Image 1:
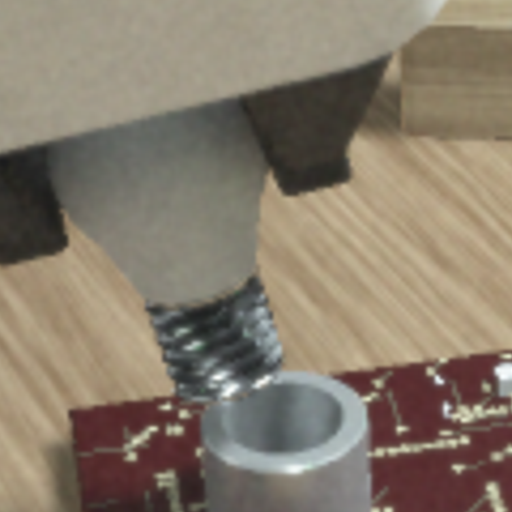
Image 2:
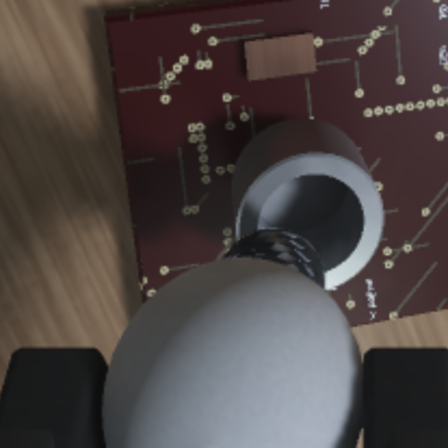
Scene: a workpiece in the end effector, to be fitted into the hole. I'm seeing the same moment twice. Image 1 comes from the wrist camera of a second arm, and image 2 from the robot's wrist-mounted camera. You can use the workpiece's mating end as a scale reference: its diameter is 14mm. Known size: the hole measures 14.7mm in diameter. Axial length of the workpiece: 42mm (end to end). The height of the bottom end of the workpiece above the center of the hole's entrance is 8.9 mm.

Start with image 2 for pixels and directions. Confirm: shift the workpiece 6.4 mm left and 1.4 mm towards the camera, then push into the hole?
Not yet. That move goes the wrong way. Swing the workpiece's back end 10° right and 10° away from the camera, pivoting on its leading end. Move the workpiece 6.4 mm right and 1.4 mm towards the camera. Then push it straight in.
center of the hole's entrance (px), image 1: [283, 417]
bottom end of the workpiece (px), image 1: [230, 375]
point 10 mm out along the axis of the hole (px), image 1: [279, 351]
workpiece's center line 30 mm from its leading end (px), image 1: [157, 150]
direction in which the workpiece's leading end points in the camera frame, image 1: [0.18, 0.85, 0.49]
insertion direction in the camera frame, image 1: [-0.04, 0.82, 0.57]
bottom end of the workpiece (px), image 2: [273, 279]
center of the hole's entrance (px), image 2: [311, 225]
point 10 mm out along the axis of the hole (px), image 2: [321, 259]
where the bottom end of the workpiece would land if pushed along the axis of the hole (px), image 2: [267, 247]
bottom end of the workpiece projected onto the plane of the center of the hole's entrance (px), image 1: [235, 435]
